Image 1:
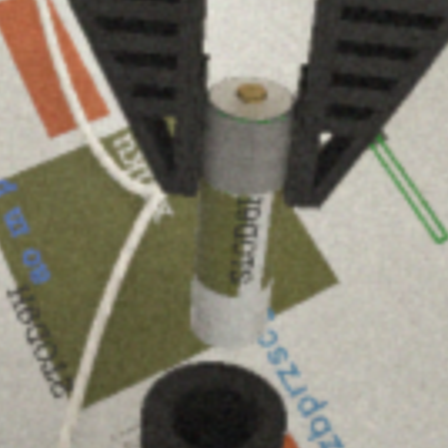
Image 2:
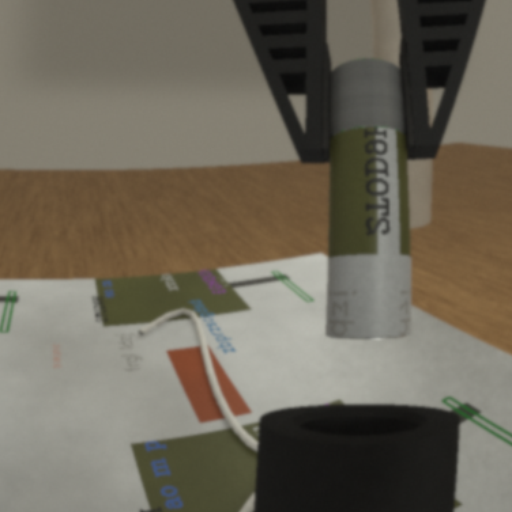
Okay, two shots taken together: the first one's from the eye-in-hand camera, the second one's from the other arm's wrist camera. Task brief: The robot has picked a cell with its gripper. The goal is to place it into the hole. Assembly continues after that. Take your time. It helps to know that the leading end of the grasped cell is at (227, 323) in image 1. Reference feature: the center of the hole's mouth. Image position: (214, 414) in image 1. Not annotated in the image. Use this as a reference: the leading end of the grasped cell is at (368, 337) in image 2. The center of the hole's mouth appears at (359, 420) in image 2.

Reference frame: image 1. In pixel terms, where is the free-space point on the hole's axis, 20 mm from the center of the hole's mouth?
(221, 343)
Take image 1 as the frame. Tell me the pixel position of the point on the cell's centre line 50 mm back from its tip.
(251, 97)
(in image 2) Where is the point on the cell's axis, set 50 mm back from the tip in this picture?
(365, 74)
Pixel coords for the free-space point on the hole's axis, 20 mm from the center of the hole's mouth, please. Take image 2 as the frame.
(363, 290)
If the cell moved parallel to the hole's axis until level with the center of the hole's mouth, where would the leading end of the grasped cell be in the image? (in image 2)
(365, 404)
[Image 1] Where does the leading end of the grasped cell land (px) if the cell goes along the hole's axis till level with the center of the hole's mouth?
(223, 365)
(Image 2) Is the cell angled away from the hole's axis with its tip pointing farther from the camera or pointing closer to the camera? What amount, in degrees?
0°
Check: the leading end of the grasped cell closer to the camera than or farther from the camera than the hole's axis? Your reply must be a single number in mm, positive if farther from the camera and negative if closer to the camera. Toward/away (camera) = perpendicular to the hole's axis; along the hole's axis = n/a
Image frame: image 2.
12.8
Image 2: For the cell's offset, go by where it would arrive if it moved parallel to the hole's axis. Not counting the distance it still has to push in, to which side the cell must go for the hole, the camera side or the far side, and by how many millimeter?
To the camera side, 12.8 mm.
